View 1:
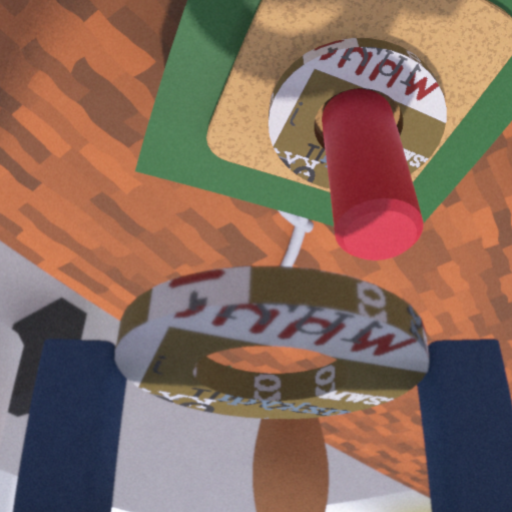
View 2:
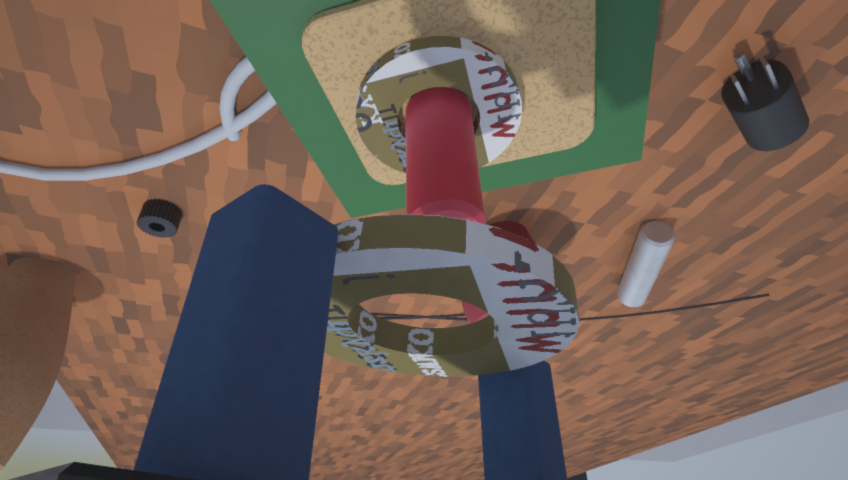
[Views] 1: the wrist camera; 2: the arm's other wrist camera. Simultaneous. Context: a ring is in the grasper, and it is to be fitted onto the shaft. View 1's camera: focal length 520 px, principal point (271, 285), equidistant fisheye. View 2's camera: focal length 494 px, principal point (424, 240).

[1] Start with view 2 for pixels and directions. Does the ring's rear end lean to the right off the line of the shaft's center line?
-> No

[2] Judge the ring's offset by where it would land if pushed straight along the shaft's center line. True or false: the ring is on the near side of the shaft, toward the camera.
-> True

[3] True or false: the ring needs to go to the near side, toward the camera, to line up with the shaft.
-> False

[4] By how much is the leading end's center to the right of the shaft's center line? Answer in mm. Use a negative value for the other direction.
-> -6

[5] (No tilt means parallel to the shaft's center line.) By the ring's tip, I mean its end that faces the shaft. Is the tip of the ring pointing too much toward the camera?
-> Yes
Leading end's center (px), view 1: (272, 346)
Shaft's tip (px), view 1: (380, 236)
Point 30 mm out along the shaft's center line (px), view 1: (398, 345)
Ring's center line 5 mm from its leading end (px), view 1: (271, 372)
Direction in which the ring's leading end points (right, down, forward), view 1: [0.03, -0.86, 0.50]
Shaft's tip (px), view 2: (446, 230)
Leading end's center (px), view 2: (425, 298)
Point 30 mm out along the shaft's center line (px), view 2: (453, 330)
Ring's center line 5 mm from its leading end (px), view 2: (423, 323)
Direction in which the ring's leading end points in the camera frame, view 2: [0.07, -0.84, 0.54]
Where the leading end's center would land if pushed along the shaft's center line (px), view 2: (420, 159)
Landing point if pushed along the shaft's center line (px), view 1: (272, 202)
